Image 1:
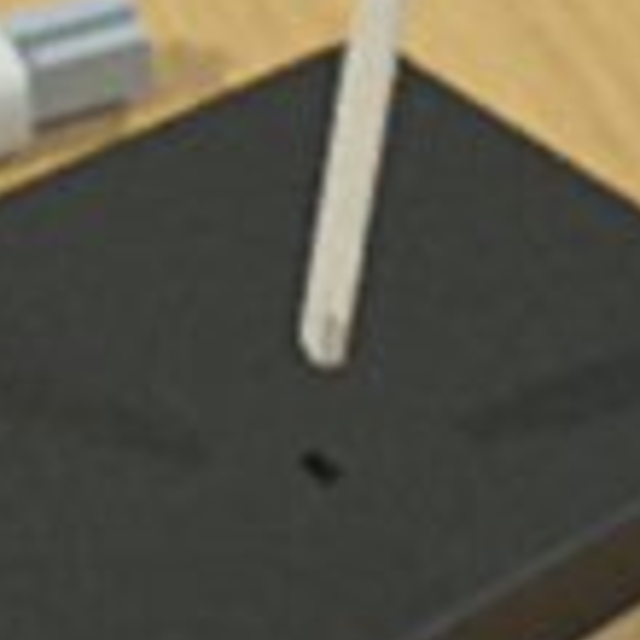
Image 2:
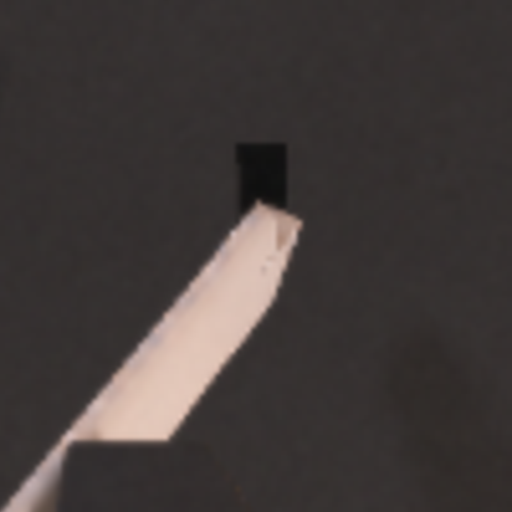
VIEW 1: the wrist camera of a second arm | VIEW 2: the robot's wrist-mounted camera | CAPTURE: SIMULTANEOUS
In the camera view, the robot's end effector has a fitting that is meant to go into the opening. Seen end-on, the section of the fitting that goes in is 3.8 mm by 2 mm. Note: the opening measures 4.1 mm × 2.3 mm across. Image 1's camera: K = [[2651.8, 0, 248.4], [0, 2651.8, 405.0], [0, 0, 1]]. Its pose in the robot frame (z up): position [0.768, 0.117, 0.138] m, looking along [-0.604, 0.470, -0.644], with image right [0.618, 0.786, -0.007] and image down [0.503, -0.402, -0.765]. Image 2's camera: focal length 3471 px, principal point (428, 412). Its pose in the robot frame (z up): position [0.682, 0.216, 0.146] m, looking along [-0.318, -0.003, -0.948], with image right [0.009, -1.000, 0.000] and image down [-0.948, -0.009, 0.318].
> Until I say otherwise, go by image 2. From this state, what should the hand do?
Swing the fitting's tail end 9 deg right, pivoting on its tip. Roll it 20 deg counterclockwise, as seen from its tail end. Shift the fitting 0.8 mm left and 0.8 mm down in the image. Then push it straight in.
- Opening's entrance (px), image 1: (320, 467)
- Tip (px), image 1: (320, 351)
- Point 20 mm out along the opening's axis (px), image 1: (323, 276)
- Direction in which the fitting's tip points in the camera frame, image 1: [-0.12, 0.82, 0.56]
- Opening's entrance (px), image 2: (261, 187)
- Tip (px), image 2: (266, 251)
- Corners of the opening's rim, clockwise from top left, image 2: (236, 144), (285, 144), (287, 230), (238, 230)
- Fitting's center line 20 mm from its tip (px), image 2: (154, 392)
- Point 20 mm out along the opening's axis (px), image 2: (239, 314)
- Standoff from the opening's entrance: 13.3 mm
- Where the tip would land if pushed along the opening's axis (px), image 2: (278, 171)
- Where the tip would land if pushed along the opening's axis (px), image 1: (319, 476)
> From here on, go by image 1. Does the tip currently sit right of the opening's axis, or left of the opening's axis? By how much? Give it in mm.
Left, 0.1 mm
